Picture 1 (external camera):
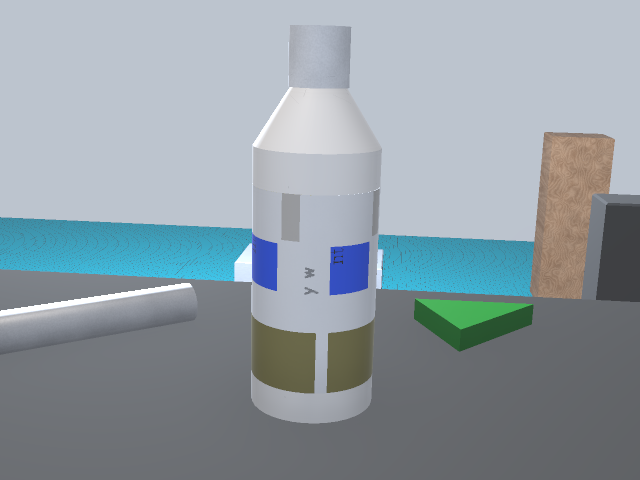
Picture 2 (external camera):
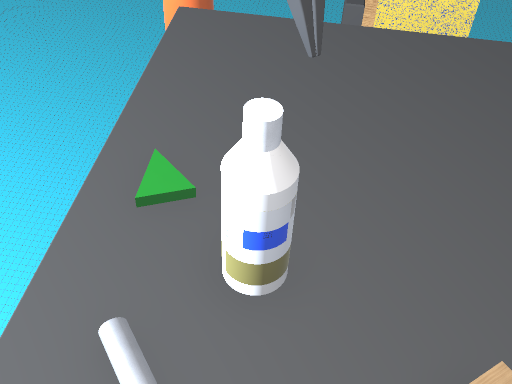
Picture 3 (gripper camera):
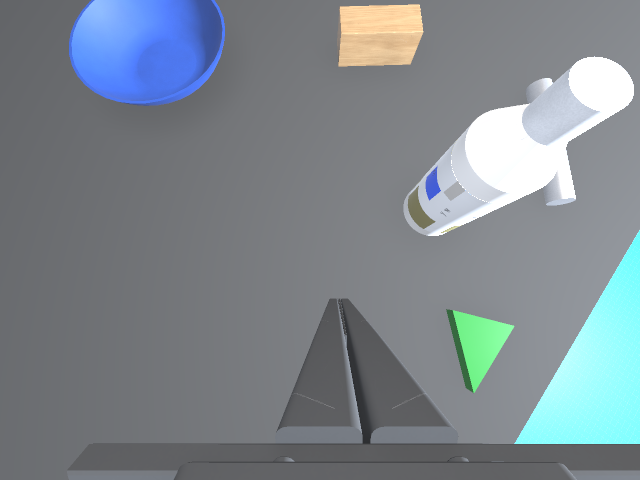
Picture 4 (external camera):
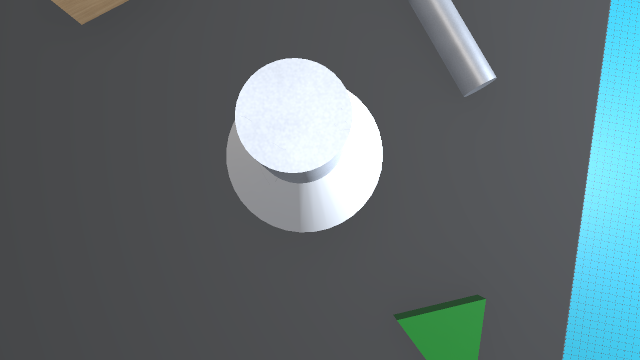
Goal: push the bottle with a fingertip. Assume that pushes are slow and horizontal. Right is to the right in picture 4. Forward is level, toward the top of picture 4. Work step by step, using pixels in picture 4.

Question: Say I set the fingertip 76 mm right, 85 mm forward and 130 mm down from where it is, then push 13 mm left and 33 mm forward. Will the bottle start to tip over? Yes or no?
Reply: Center of mass: (309, 170)
Path: (339, 256) to (321, 208)
The push is 7 mm up, and the edge of the base is 30 mm past the center of mass.
Tipping takes table friction over about 4.3, and most tables have less.
Answer: No
